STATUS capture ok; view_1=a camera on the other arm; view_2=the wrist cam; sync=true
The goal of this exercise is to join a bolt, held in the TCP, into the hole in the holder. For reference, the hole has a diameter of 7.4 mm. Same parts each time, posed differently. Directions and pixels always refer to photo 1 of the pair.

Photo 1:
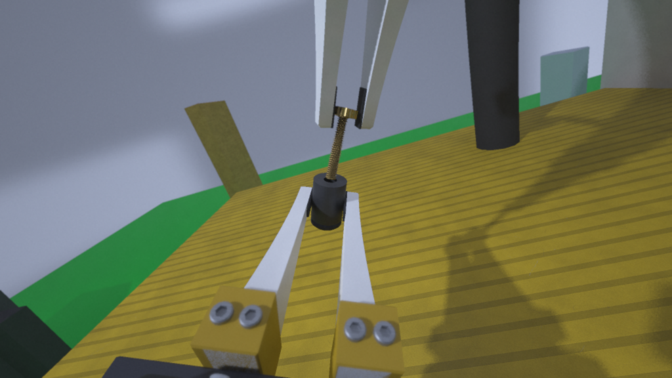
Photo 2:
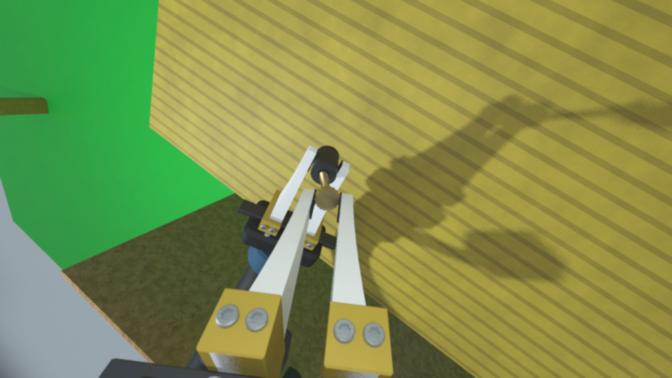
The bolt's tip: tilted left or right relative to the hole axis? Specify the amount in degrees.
6 degrees left

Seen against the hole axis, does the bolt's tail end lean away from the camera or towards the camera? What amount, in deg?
13 degrees away

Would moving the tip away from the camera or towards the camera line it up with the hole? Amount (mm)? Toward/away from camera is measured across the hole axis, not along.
0.1 mm away

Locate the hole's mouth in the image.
(330, 179)

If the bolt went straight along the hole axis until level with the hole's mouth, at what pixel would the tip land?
(330, 179)

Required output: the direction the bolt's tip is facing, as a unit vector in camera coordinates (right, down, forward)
[-0.20, 0.95, 0.24]

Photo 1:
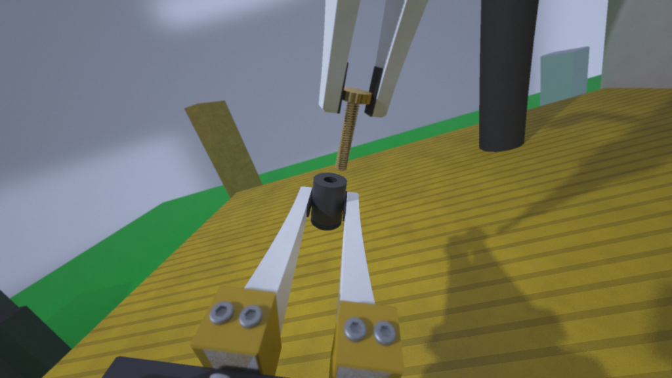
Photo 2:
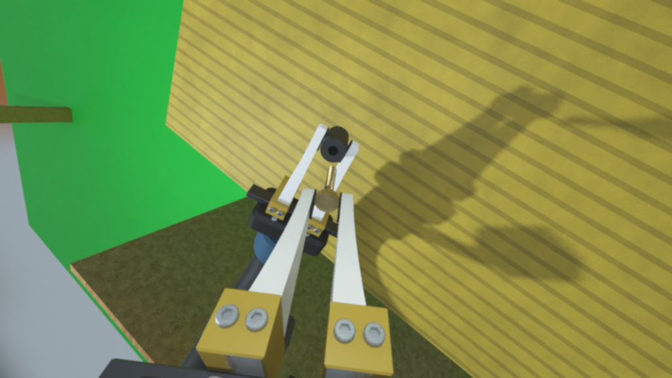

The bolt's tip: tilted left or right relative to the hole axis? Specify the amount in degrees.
4 degrees left

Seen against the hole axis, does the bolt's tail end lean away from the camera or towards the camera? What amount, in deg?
2 degrees towards

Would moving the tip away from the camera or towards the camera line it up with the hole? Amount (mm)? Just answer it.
7.8 mm away

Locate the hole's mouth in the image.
(330, 179)

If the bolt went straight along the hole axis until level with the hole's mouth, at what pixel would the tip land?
(338, 187)

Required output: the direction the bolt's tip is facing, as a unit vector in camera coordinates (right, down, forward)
[-0.16, 0.85, 0.50]

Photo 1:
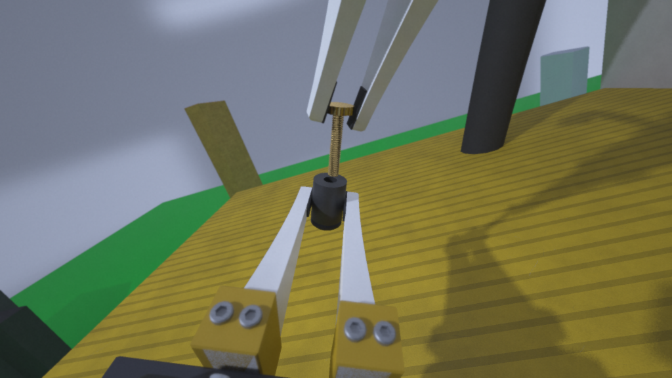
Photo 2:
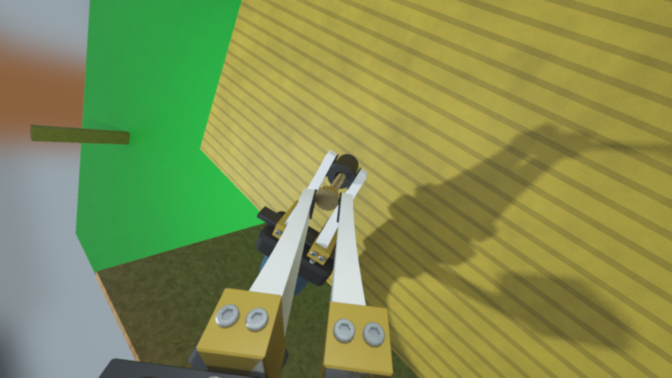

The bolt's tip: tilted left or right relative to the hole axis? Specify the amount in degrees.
1 degree right

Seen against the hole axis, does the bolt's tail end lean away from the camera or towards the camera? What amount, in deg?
0 degrees

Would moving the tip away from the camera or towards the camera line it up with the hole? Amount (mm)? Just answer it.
1.6 mm towards

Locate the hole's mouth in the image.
(330, 179)

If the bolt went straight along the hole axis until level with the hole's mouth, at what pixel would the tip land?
(332, 178)

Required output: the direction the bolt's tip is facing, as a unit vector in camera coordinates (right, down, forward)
[-0.08, 0.88, 0.47]

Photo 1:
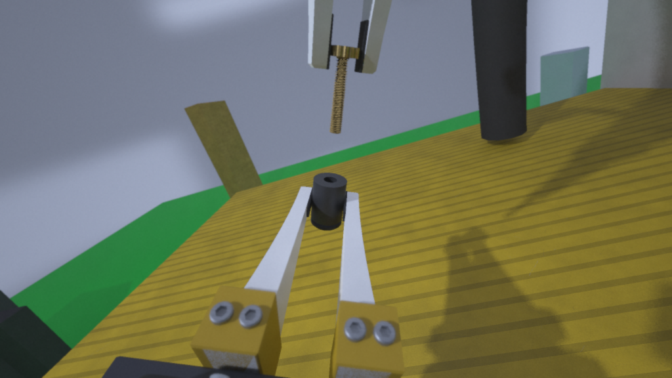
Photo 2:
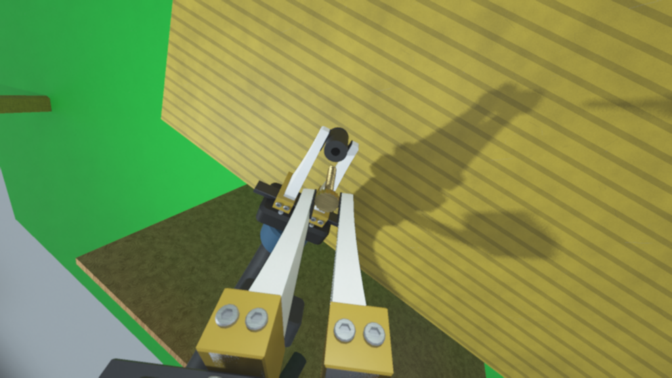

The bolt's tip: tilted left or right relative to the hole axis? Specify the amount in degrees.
0 degrees

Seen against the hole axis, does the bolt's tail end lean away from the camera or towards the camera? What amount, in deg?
0 degrees

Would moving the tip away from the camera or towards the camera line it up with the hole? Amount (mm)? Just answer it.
0.0 mm

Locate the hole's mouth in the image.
(330, 179)

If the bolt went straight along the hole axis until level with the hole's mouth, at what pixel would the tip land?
(330, 179)

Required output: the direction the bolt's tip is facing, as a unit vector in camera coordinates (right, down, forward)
[-0.10, 0.88, 0.46]
